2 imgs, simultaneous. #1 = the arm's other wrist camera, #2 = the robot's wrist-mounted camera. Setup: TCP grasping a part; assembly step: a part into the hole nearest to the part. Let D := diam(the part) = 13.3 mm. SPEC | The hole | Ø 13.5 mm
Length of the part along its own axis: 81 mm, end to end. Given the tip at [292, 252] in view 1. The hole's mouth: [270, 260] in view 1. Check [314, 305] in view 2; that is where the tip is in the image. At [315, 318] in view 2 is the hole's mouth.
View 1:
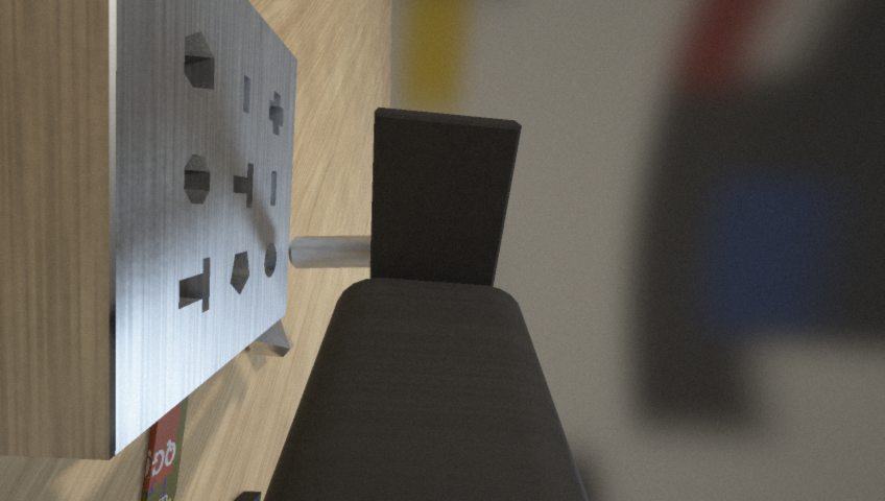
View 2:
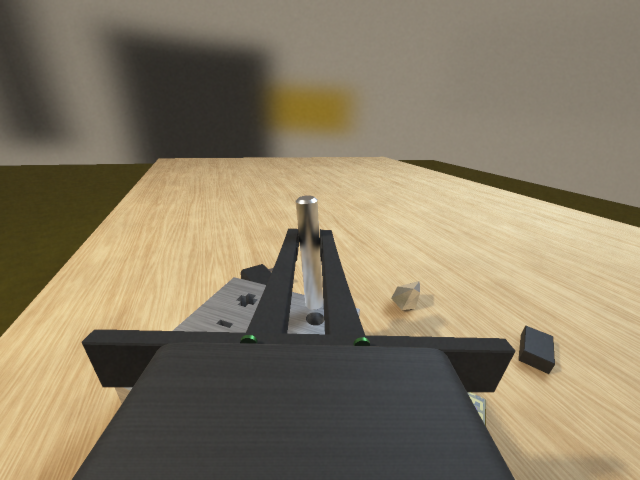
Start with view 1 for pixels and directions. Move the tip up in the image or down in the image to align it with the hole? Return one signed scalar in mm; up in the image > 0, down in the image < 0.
-3.8
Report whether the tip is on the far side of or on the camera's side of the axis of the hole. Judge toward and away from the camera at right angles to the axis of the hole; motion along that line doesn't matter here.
far side
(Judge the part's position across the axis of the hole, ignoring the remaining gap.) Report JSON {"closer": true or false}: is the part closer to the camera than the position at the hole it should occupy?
{"closer": false}
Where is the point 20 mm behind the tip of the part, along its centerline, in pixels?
[342, 251]
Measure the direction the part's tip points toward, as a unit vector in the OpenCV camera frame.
[-1.00, 0.02, -0.02]
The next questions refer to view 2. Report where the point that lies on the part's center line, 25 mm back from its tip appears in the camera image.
[312, 276]
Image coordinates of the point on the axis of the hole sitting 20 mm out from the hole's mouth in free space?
[316, 296]
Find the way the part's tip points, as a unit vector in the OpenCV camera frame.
[0.05, 0.90, 0.43]
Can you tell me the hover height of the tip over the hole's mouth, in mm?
6.7
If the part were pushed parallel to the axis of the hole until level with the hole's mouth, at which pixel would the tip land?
[314, 312]
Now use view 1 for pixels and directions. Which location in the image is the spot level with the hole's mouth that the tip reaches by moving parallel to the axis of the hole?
[276, 251]
